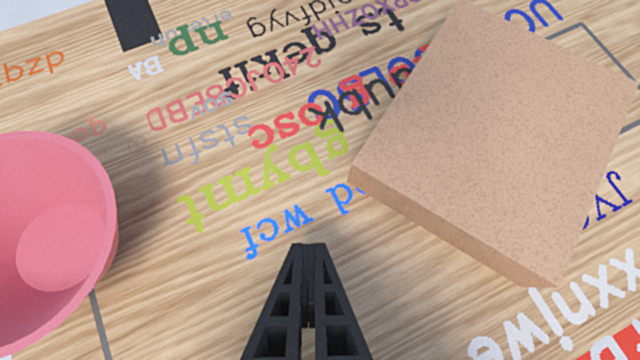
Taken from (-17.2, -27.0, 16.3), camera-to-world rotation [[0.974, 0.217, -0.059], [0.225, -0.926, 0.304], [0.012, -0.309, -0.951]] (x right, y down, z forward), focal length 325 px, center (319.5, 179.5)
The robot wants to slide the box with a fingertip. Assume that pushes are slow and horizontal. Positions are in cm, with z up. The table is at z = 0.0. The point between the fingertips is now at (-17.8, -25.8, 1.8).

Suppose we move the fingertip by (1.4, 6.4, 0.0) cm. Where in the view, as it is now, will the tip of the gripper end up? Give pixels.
(367, 132)

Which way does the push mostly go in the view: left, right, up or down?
up

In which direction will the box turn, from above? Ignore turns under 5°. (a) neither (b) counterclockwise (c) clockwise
c
